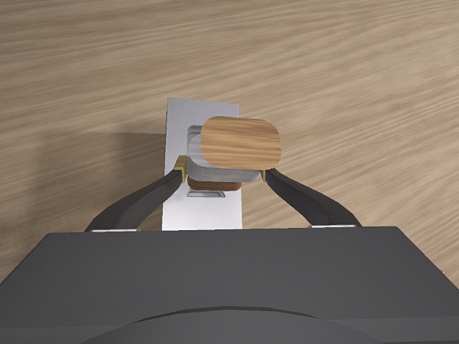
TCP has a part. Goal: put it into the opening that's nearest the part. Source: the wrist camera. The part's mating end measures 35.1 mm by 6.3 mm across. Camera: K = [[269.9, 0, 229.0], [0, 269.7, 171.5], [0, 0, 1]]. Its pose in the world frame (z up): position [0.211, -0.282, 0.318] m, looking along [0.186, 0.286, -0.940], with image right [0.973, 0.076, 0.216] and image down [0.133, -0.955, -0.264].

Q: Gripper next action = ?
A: It's lined up and straight, so slide it straight in.
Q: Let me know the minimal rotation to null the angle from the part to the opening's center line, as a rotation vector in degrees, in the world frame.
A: [0, 0, 0]
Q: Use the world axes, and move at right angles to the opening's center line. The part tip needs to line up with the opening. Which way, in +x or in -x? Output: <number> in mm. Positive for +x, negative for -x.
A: 0.0
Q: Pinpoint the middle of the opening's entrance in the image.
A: [206, 192]
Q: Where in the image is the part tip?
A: [209, 187]
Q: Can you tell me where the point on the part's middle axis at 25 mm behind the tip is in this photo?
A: [214, 180]
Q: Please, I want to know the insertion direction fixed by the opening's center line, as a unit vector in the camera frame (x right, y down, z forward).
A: [-0.22, 0.26, 0.94]
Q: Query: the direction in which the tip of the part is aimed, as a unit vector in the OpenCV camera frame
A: [-0.22, 0.26, 0.94]
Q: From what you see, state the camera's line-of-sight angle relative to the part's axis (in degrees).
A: 15°
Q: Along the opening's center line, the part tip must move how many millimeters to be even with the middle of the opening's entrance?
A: Can't tell exactly when looking along the axis: roughly 14 to 41 mm. A side view would settle it.
